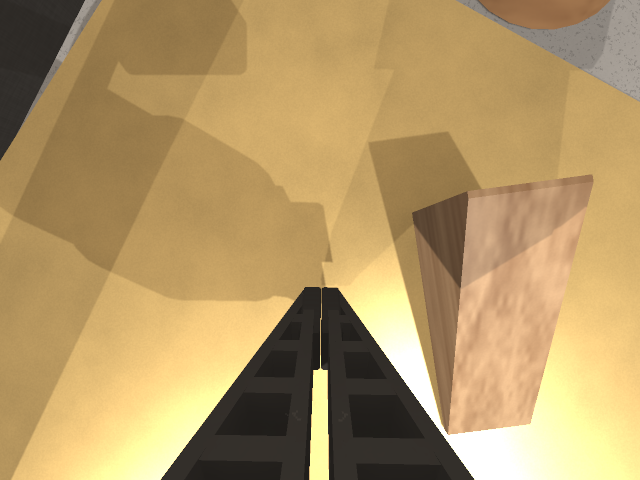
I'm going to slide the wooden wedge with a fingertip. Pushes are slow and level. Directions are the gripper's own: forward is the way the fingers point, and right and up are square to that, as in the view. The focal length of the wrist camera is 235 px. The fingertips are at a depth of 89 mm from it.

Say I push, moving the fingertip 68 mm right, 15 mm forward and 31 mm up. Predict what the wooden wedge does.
It slides, and turns clockwise by about 25° (seen from above).

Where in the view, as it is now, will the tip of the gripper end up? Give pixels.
(500, 215)

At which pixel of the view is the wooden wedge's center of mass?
(483, 288)

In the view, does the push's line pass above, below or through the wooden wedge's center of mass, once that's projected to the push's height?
Above it
